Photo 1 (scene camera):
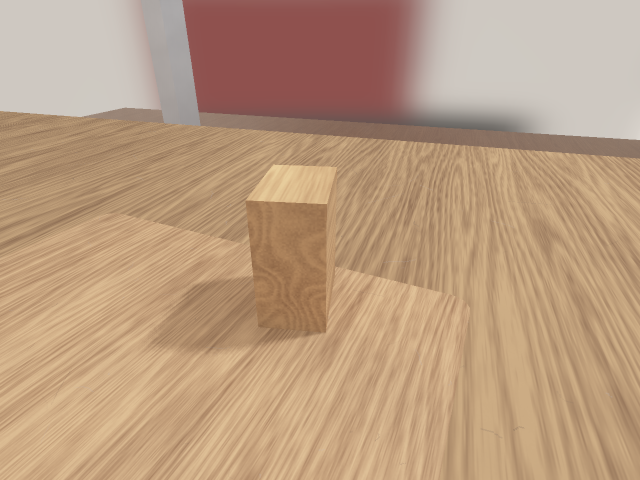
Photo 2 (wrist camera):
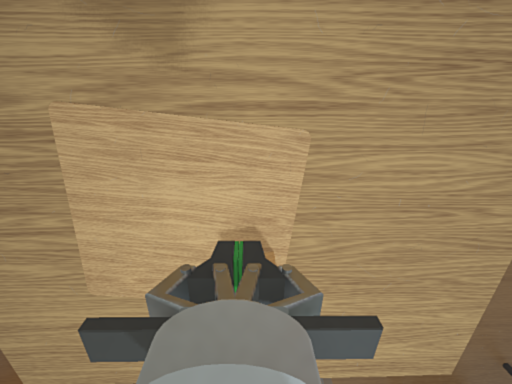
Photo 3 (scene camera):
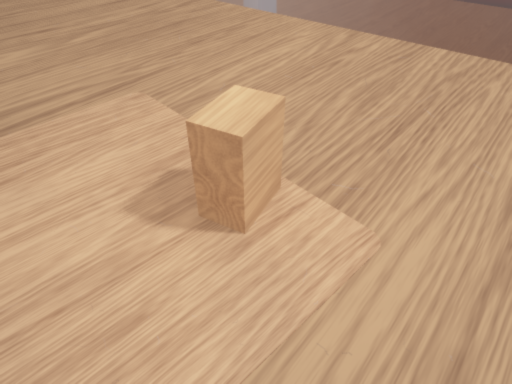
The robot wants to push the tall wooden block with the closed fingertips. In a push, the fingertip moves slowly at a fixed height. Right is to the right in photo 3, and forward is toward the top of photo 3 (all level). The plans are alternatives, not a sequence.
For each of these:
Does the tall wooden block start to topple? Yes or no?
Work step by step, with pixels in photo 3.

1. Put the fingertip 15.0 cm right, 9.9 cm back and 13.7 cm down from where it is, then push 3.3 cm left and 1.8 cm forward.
Center of mass: (240, 159)
Path: (309, 214) to (246, 192)
The push is 1.5 cm up, and the edge of the base is 1.6 cm past the center of mass.
Tipping takes table friction over about 1.1, and most tables have less.
Answer: No

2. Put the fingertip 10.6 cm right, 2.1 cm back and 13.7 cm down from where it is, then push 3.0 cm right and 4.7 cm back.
Center of mass: (240, 159)
Path: (233, 136) to (280, 177)
The push is 1.5 cm up, and the edge of the base is 2.7 cm past the center of mass.
Tipping takes table friction over about 1.8, and most tables have less.
Answer: No
